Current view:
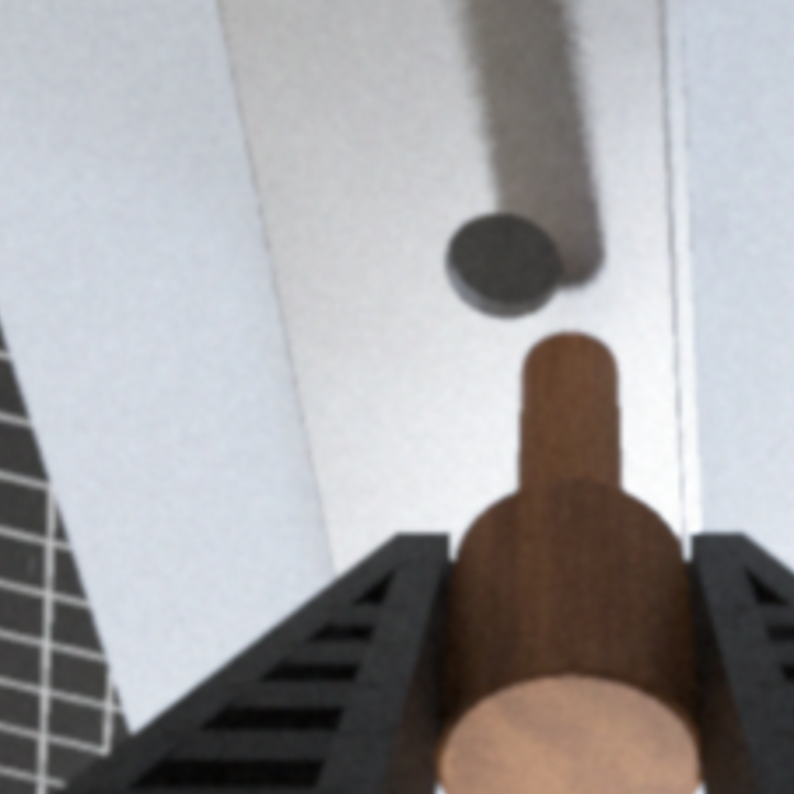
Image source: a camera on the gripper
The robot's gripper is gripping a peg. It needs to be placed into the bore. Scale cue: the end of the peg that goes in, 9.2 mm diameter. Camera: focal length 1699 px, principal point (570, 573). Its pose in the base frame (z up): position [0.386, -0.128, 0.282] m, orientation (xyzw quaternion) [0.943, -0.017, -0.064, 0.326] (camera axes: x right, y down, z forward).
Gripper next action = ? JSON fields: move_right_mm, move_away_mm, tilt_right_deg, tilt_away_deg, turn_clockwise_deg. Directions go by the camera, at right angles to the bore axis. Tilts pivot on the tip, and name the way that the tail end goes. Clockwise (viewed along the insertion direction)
{"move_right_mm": -8.3, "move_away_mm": -5.1, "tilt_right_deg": -6, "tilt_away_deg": 1, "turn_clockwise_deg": 0}

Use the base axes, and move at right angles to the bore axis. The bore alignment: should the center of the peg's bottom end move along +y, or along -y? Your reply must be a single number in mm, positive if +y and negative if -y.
7.4

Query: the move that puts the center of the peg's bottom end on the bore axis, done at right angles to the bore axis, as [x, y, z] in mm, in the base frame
[-6.4, 7.4, 0.0]

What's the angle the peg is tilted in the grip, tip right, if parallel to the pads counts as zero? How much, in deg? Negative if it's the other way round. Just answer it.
0.0

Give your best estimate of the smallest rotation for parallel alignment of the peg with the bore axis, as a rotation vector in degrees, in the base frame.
[-1, -6, 0]

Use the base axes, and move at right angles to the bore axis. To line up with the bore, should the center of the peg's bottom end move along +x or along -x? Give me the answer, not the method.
-x

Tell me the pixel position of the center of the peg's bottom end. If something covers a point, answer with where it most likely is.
(570, 371)

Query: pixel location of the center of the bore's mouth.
(503, 267)

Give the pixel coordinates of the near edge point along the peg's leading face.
(580, 333)

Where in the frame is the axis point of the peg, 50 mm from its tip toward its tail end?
(570, 757)

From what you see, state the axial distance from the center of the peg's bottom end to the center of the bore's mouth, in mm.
6.4 mm

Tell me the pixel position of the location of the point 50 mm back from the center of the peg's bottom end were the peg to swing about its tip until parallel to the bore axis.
(491, 749)

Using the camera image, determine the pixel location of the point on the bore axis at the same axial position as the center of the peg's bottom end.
(493, 301)

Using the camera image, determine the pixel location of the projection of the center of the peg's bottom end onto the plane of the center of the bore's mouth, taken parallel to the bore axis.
(577, 335)

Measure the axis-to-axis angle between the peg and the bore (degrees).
6.3°

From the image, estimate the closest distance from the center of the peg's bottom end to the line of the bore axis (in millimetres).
9.8 mm
